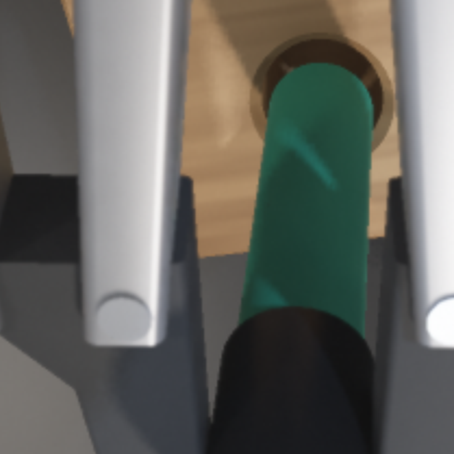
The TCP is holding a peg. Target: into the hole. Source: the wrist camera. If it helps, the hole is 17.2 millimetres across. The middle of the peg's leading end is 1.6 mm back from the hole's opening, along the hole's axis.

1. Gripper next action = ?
It's lined up and straight, so push it straight in.
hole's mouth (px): (321, 105)
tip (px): (320, 113)
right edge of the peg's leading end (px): (372, 119)
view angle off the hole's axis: 29 deg
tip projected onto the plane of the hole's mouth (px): (321, 108)
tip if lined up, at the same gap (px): (321, 111)
